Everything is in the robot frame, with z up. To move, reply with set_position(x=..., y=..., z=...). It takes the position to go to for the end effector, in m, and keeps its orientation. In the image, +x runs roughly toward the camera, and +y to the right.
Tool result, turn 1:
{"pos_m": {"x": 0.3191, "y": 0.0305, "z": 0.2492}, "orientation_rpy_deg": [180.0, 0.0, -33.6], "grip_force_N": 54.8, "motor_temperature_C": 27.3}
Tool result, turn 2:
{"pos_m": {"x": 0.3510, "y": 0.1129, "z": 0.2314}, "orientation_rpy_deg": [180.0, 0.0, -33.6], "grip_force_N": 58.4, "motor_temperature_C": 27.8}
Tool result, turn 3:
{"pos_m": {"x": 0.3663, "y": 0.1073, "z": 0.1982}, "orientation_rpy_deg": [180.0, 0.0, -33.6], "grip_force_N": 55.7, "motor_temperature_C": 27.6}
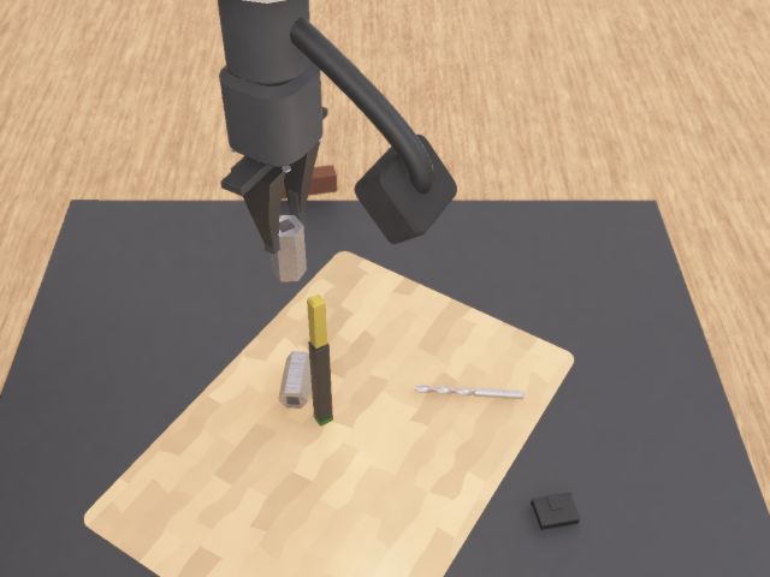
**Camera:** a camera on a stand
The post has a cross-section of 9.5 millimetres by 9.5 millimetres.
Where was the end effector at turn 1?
{"x": 0.3191, "y": 0.0305, "z": 0.2492}

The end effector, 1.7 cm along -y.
set_position(x=0.3663, y=0.0903, z=0.1982)

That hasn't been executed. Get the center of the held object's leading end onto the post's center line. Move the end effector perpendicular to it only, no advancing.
set_position(x=0.3892, y=0.1246, z=0.1982)
